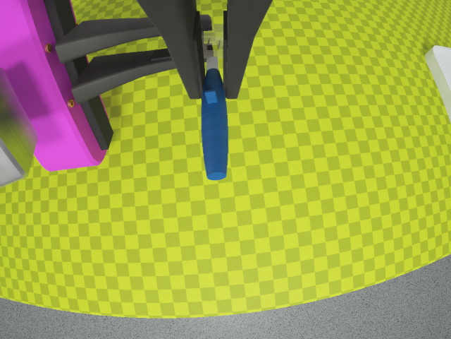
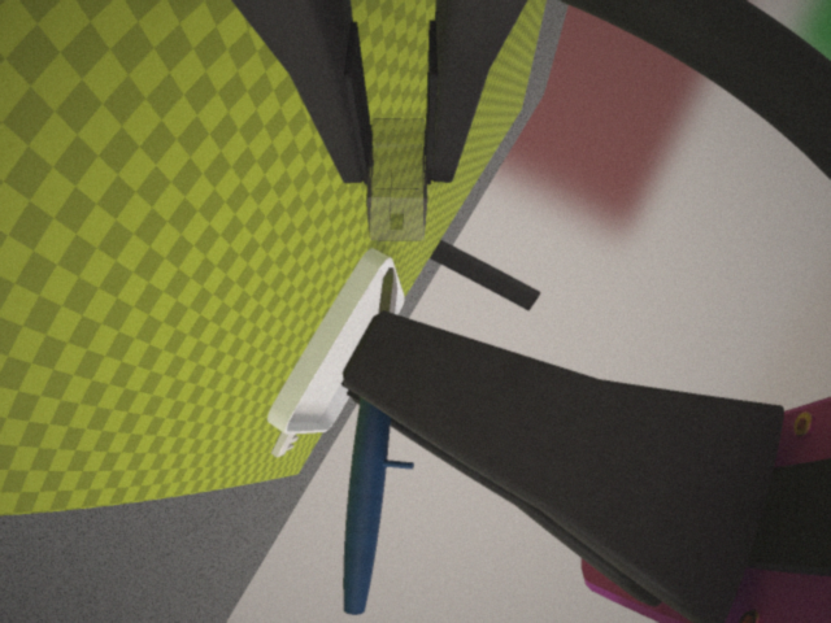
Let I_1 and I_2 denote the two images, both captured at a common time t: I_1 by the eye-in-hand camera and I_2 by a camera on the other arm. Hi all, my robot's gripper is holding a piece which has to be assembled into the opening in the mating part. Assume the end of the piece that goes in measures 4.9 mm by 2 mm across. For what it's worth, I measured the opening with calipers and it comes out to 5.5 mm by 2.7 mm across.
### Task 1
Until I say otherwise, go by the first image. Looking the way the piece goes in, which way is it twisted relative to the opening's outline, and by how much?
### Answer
Counterclockwise, 8.9°

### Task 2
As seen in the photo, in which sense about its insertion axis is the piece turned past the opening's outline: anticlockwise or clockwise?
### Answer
anticlockwise

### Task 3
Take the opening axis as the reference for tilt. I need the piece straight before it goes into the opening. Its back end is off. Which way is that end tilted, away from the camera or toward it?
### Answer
Away from the camera.

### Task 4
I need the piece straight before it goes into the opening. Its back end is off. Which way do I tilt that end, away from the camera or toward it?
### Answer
Toward the camera.

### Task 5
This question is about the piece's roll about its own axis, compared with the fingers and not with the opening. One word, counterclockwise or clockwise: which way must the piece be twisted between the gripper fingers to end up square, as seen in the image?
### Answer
clockwise

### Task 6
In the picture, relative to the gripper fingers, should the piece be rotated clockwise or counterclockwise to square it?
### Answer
It should be rotated clockwise.

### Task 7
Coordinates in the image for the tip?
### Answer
x=212, y=57

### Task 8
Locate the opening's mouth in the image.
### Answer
x=212, y=47

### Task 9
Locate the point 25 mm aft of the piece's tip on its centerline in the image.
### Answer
x=213, y=90

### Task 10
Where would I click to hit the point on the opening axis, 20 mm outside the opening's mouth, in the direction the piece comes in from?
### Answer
x=207, y=64

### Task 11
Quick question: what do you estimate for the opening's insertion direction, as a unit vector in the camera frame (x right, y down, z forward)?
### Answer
[0.06, -0.75, 0.66]

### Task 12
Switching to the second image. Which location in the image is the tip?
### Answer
x=392, y=269

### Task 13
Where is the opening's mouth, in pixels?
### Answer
x=396, y=221

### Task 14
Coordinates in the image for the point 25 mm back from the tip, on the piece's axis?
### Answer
x=376, y=402

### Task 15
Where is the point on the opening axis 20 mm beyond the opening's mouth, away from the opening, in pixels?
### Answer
x=395, y=314

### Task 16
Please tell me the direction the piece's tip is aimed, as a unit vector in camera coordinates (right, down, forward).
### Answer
[0.10, -0.94, 0.31]

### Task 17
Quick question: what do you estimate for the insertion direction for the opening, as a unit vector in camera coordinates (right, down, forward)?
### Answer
[-0.01, -0.91, 0.42]

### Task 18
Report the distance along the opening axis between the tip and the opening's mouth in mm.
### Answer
10.4 mm

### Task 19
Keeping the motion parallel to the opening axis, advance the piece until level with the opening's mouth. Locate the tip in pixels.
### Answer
x=393, y=224

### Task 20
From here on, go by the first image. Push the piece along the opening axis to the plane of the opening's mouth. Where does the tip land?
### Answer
x=214, y=49

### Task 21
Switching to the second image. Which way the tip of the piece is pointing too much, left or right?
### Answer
It points too much to the right.

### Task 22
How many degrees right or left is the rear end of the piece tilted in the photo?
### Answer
5.6° left.
